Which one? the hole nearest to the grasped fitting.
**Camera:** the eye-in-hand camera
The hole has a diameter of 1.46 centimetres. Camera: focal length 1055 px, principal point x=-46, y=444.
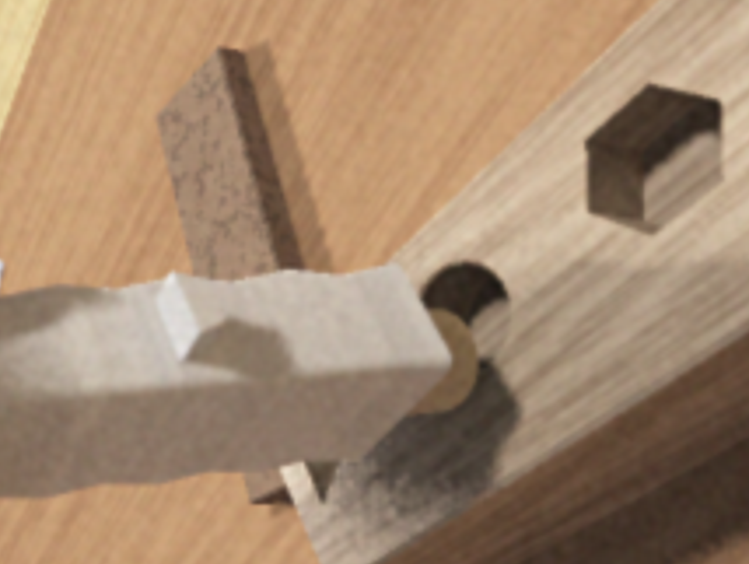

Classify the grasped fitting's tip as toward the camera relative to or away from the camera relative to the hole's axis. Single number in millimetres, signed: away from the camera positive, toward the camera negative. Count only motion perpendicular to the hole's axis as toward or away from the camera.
1.0
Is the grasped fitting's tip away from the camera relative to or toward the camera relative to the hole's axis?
away
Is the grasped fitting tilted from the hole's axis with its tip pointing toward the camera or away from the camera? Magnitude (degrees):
toward, 8 degrees
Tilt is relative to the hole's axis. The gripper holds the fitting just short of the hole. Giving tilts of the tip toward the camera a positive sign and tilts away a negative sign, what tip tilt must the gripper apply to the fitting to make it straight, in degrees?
-8°
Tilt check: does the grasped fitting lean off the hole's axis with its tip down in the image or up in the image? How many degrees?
up, 6 degrees
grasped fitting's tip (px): x=441, y=360
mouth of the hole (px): x=458, y=319
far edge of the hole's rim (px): x=413, y=317
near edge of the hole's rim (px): x=508, y=320
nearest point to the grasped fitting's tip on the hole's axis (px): x=452, y=318
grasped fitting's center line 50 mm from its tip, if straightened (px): x=123, y=348
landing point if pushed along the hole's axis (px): x=448, y=360
